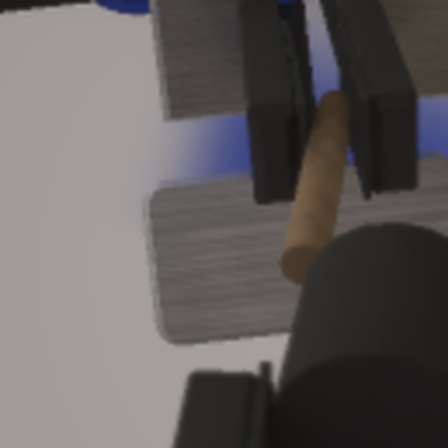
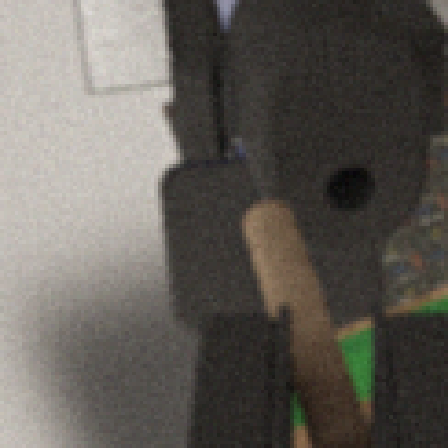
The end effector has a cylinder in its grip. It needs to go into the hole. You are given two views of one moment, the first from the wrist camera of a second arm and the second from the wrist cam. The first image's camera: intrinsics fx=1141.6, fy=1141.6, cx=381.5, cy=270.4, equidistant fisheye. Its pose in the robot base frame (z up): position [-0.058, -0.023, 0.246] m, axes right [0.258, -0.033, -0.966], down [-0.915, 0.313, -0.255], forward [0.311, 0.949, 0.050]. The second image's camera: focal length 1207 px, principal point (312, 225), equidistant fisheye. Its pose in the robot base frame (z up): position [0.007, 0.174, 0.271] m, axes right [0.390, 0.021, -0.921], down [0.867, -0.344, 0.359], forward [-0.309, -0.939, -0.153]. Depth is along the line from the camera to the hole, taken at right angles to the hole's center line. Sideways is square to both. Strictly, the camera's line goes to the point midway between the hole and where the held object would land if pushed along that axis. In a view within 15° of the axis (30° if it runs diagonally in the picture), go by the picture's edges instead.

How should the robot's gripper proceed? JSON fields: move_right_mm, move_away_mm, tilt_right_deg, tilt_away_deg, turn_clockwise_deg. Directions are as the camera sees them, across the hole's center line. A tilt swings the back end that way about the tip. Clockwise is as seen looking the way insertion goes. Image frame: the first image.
{"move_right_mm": 8.6, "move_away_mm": -2.6, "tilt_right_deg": 2, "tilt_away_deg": 2, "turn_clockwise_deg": 0}
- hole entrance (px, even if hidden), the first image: (398, 294)
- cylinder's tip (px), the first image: (304, 265)
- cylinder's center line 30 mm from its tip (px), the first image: (335, 113)
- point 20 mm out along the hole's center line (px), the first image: (413, 182)
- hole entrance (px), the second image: (351, 188)
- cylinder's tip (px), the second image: (268, 221)
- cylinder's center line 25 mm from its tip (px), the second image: (329, 404)
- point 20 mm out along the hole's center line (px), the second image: (415, 304)
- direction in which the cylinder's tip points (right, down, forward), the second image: [-0.20, -0.53, 0.82]
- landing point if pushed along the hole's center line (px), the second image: (257, 194)
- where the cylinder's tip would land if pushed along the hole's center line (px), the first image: (295, 298)
